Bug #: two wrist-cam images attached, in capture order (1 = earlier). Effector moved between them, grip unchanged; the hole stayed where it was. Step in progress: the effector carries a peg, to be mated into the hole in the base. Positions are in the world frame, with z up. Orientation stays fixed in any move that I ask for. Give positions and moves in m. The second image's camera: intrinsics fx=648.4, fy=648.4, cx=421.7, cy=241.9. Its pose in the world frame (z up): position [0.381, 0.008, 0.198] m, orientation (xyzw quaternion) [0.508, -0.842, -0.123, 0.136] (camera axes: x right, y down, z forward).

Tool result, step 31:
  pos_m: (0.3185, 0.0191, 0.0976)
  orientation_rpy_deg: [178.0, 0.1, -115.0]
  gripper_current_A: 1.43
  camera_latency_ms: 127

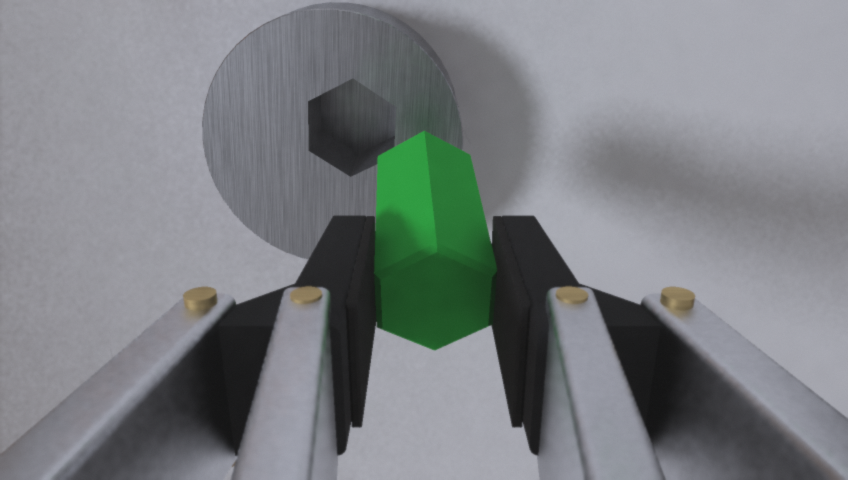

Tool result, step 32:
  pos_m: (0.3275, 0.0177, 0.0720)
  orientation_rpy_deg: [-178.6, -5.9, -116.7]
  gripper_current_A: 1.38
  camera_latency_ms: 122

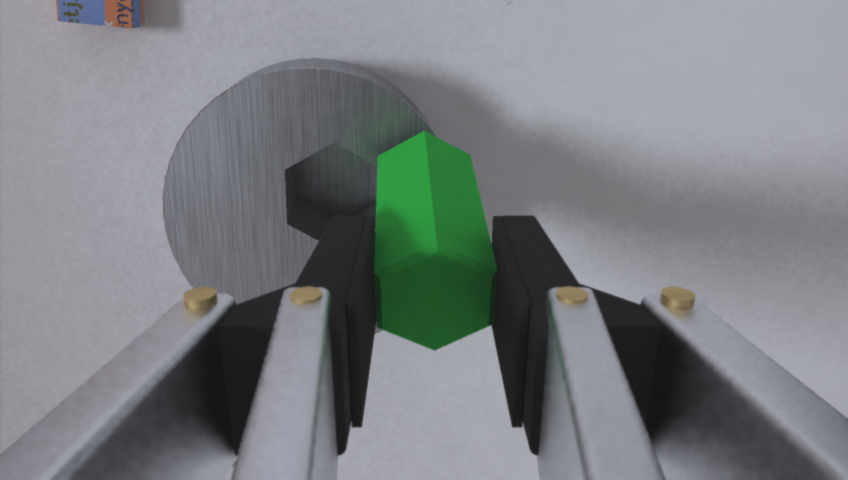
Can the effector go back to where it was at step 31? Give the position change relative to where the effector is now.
(-0.0090, 0.0014, 0.0256)
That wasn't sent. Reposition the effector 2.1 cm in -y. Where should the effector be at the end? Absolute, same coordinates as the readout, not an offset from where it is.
(0.3275, -0.0033, 0.0720)
